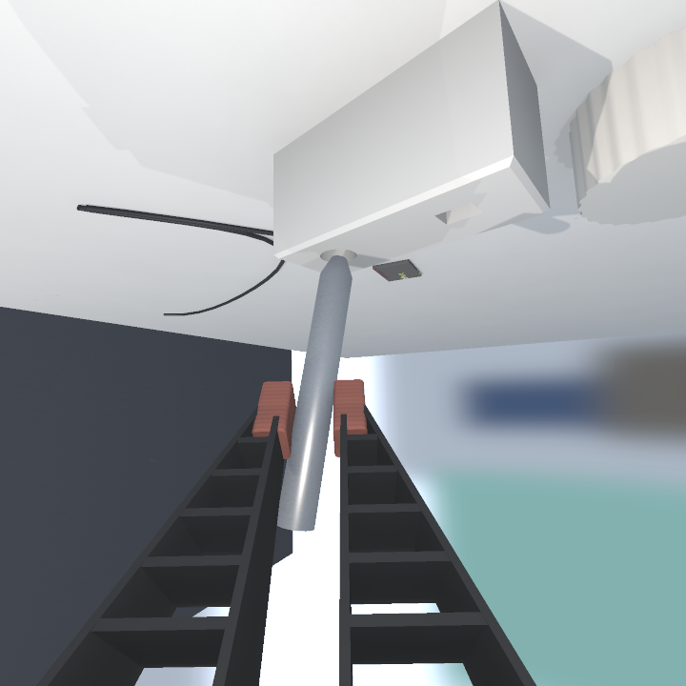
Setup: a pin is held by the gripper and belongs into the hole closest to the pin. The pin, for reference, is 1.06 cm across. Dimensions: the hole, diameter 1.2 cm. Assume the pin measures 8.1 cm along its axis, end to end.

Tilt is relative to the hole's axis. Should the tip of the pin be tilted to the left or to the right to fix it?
The tip should be tilted to the left.

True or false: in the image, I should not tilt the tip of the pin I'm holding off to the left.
False

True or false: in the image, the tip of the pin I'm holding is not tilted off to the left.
True

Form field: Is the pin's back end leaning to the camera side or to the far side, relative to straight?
The back end leans 8.0° to the camera side.
